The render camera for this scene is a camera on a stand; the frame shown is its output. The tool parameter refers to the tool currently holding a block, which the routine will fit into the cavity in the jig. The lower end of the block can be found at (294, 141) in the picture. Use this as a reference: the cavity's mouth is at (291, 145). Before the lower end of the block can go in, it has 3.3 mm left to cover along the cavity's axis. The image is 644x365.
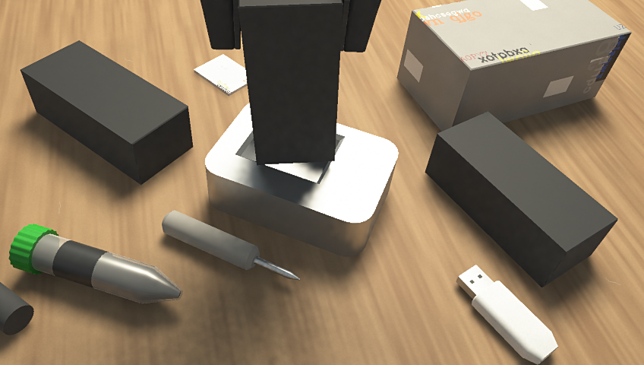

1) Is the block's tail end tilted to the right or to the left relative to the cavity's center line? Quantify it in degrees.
4° left
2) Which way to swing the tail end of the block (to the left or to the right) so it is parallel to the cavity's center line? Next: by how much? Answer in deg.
4° right
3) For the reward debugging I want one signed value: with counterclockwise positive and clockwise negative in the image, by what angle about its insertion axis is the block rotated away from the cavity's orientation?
26°
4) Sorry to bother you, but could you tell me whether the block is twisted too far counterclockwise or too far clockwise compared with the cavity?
Counterclockwise
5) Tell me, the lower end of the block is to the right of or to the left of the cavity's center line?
Right
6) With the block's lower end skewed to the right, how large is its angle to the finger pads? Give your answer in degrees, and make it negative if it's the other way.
4
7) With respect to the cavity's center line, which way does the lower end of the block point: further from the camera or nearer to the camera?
Further
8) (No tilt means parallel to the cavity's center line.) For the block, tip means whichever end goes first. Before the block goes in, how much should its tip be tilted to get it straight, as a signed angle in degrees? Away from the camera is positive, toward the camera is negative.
-4°
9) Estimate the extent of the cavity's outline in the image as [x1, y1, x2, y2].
[240, 114, 340, 179]
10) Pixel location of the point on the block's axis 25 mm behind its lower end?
(293, 103)
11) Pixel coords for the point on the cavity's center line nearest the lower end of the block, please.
(291, 140)
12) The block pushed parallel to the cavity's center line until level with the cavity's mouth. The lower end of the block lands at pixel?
(294, 146)
